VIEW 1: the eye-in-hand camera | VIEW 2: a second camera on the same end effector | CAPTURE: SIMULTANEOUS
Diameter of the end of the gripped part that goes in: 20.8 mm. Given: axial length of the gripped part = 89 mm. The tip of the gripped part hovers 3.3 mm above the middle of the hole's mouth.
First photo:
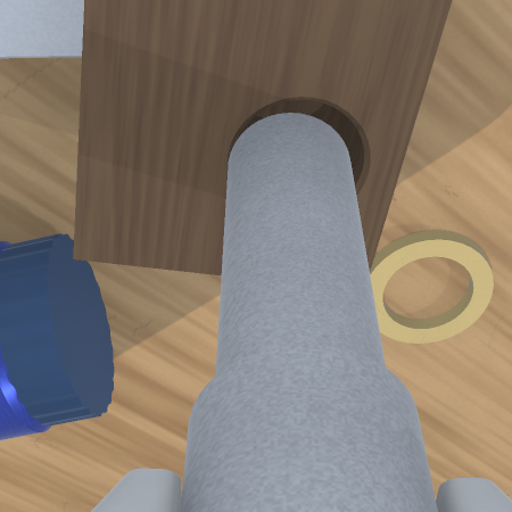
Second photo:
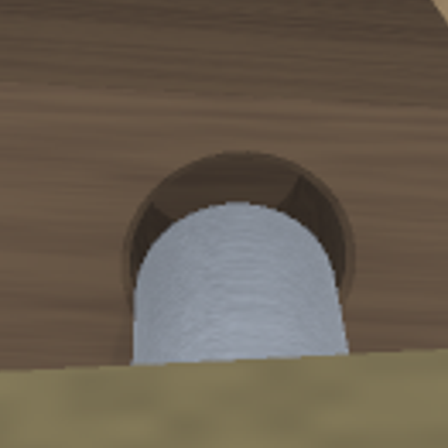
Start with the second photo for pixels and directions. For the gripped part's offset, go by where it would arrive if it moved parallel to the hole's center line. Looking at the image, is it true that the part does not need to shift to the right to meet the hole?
No

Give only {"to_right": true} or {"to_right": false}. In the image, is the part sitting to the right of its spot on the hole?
{"to_right": false}

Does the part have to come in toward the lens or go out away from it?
in

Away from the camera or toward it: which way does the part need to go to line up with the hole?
toward

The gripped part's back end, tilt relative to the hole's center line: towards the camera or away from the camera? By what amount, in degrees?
2° away

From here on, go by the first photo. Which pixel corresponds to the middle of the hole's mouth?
(298, 164)

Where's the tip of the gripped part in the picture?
(289, 170)

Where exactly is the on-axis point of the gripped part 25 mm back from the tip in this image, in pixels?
(293, 250)

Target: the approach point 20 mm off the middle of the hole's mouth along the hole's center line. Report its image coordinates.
(308, 228)

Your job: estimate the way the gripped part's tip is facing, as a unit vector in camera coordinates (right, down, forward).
[0.00, -0.62, 0.79]

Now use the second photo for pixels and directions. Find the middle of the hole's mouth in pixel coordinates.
(238, 267)

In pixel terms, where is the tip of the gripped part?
(235, 298)

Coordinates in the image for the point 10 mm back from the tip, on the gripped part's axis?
(238, 345)

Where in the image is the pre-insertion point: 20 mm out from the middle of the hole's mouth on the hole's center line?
(252, 353)

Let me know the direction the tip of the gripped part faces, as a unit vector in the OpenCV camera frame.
[0.00, -0.62, 0.79]

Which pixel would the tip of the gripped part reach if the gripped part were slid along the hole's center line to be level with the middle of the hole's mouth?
(233, 284)

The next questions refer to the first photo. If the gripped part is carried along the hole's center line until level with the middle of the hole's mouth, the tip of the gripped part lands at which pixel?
(288, 160)
